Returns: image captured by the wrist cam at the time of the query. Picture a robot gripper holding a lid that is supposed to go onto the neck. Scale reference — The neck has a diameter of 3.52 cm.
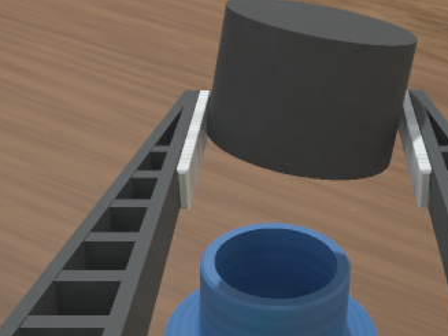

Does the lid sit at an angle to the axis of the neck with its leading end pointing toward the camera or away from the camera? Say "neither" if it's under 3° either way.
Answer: Toward

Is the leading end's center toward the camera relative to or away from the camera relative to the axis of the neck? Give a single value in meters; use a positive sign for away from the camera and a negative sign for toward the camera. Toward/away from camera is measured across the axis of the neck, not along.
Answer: -0.0002

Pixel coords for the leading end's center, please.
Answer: (298, 142)

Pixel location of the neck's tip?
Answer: (276, 260)

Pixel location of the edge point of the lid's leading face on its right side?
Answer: (389, 159)

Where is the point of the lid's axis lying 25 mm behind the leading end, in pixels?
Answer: (319, 33)

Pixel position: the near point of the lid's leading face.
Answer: (298, 177)

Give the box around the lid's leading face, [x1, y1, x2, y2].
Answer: [205, 111, 389, 180]

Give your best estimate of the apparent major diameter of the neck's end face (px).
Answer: 145 px

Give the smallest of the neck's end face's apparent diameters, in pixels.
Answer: 82 px

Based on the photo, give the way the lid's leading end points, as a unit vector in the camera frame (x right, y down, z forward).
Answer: [-0.18, 0.96, 0.22]

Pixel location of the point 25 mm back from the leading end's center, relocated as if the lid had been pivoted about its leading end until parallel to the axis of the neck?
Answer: (304, 34)

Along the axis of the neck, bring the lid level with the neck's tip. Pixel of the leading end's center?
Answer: (290, 262)

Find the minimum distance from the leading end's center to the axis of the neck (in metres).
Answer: 0.0034 m
